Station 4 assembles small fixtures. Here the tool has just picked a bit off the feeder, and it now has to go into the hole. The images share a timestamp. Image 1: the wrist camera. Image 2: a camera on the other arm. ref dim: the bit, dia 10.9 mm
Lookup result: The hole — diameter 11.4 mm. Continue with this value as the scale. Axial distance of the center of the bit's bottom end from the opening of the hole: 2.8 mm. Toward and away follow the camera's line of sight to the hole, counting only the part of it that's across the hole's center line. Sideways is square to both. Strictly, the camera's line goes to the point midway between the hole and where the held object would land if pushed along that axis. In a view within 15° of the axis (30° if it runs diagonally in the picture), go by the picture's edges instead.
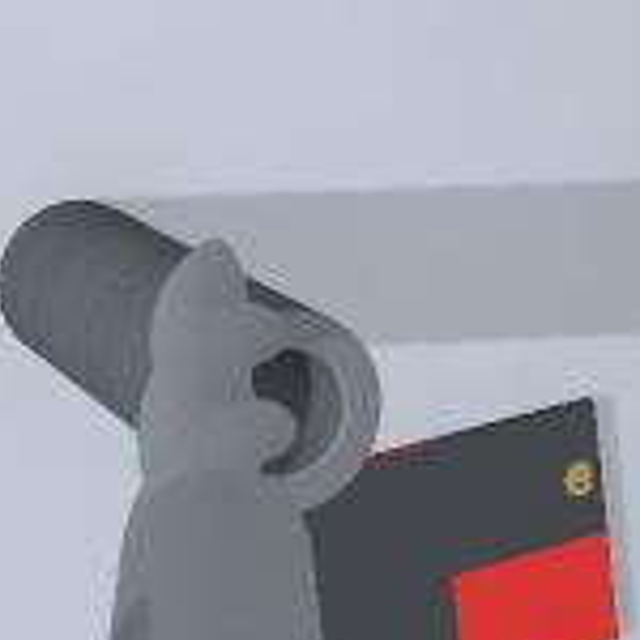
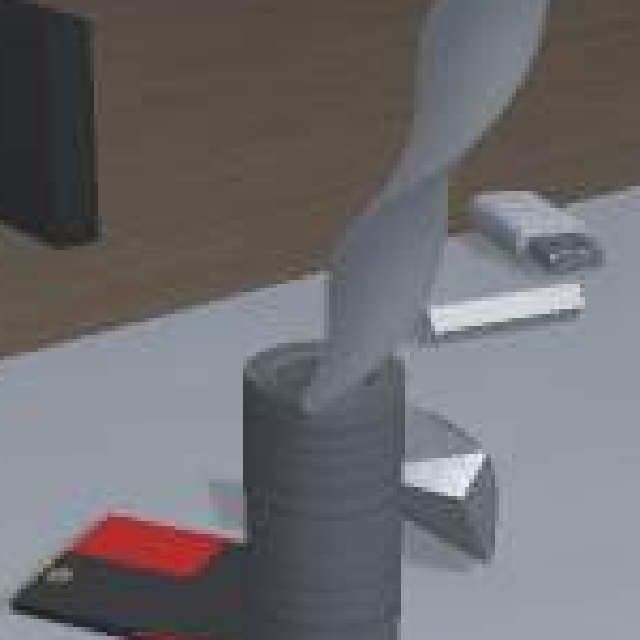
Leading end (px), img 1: (218, 299)
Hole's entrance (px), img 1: (286, 413)
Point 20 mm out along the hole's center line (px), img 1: (381, 473)
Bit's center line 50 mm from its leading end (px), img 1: (217, 475)
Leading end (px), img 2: (330, 395)
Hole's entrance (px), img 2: (324, 370)
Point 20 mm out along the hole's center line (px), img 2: (325, 205)
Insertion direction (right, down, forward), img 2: [0.07, 0.91, 0.40]
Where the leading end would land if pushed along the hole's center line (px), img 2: (330, 418)
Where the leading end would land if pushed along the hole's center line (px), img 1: (207, 293)
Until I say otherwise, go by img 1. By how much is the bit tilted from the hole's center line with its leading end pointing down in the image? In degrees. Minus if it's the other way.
-12
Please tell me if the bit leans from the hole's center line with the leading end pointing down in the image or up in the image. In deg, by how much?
Up, 12°
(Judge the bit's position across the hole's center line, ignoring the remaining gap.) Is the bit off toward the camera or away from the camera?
toward the camera
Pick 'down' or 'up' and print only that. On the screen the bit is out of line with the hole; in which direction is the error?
up
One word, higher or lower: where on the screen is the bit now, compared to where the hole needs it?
higher
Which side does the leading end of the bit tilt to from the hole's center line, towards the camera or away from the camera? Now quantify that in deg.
Away, 17°
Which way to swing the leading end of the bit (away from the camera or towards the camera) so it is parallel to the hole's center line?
Towards
